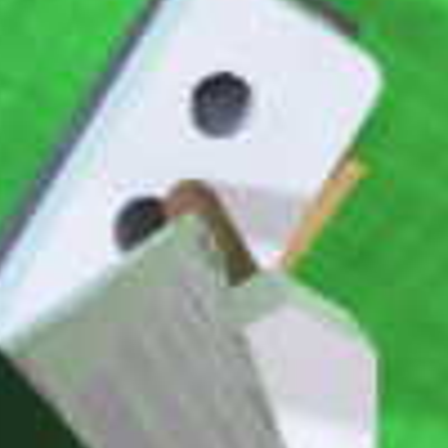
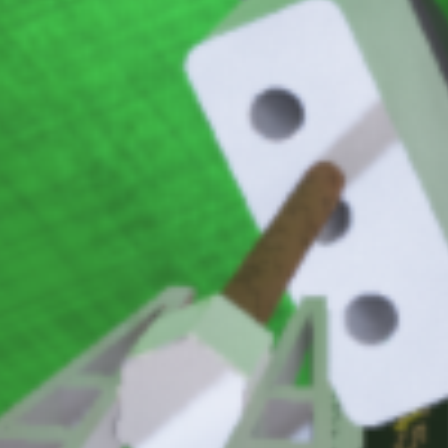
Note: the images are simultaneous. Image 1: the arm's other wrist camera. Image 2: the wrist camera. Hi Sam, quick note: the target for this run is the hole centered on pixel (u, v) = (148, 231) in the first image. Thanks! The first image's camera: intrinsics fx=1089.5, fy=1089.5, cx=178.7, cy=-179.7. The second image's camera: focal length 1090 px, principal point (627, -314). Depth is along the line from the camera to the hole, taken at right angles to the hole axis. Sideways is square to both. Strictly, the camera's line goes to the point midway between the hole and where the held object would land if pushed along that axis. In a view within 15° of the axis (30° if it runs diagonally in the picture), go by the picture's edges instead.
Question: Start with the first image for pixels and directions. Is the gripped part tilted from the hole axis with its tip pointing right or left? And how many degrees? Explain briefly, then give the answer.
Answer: Tip at (191, 206)
50 mm back along its center line: (259, 344)
If it were straight, that would be at (220, 371)
The difference has a component of 41.5 px right
At about 9.94 px/mm, that's 41.5 / 9.94 = 4.2 mm
Its back end leans asin(4.2 / 50) = 5° that way, so its tip points left
=> 5° left
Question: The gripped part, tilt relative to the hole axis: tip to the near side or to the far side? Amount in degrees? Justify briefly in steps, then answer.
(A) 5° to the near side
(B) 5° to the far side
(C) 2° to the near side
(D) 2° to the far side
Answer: Tip at (191, 206)
50 mm back along its center line: (259, 344)
If it were straight, that would be at (220, 371)
The difference has a component of 19.8 px to the near side
At about 10.03 px/mm, that's 19.8 / 10.03 = 2.0 mm
Its back end leans asin(2.0 / 50) = 2° that way, so its tip points to the far side
=> D
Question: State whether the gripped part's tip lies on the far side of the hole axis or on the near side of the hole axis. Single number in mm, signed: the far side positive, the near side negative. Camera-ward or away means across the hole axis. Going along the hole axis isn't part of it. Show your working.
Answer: The first image: tip at (191, 206), hole at (148, 231)
The second image: tip at (323, 183), hole at (324, 218)
Let g be the gap along the axis, d the offset away from the first image's camera, and s the offset to the right in the first image
s ≈ 6.7 mm
In the first image it looks -2.9 mm out along the axis: 0.33 g + 0.94 d - 0.06 s = -2.9
In the second image it looks -4.9 mm out along the axis: 0.55 g + 0.03 d - 0.84 s = -4.9
Solving: g = 1.5 mm, d = -3.2 mm
=> -3.2
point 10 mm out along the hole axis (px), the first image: (149, 256)
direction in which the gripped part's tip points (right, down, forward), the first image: [-0.13, 0.07, 0.99]
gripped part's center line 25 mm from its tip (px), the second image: (279, 251)
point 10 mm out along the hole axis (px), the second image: (308, 250)
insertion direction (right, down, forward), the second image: [0.00, -0.07, 1.00]
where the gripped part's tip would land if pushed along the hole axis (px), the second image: (325, 179)
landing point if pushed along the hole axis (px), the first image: (190, 203)
